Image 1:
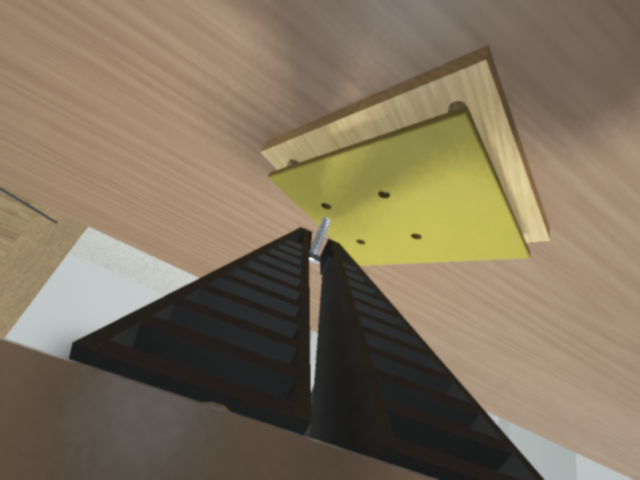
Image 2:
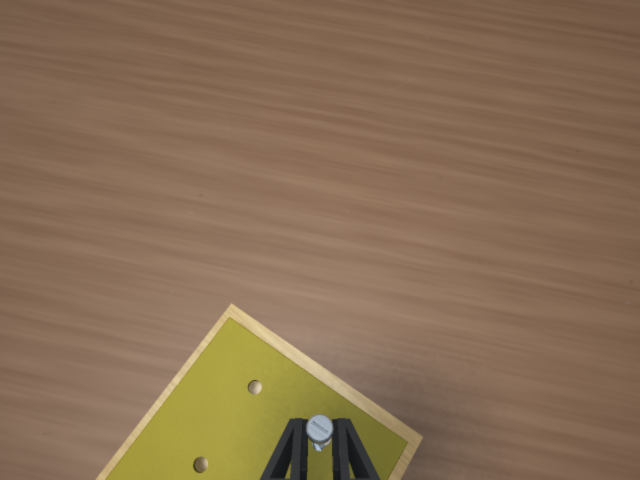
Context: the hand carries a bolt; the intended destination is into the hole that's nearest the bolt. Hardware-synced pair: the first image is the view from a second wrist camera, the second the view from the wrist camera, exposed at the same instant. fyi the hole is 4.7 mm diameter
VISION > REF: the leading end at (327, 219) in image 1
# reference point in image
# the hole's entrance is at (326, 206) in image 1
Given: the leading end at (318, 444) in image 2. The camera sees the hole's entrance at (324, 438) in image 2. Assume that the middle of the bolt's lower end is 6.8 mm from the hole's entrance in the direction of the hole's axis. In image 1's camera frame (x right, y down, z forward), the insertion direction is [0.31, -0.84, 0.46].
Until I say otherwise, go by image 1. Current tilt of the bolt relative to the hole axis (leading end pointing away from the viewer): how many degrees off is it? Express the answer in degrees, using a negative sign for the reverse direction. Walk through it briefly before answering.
If it were straight, the bolt would be seen about 59° from end-on
It's seen about 74° from end-on
Its tail end leans 74 - 59 = 15° away from the viewer, so its leading end points toward the viewer
Final answer: -15
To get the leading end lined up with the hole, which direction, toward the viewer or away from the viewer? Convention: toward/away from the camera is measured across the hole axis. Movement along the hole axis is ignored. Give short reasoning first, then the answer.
Leading end at (327, 219), hole at (326, 206)
Gap along the axis ≈ 6.8 mm
Pushed straight in, it lands at (331, 206)
Its miss has a component of 1.8 px toward the viewer
Scale that way ≈ 1.27 px/mm
Offset = 1.8 / 1.27 = 1.4 mm
Final answer: Away
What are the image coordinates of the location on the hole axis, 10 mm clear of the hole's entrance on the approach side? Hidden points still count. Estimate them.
(319, 225)
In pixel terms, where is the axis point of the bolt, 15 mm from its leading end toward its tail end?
(313, 252)
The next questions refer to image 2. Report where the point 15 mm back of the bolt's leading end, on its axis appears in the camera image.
(319, 431)
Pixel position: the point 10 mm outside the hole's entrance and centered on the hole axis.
(325, 438)
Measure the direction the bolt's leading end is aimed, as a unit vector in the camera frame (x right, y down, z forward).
[-0.02, 0.61, 0.79]
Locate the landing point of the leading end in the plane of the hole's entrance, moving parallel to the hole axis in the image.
(318, 443)
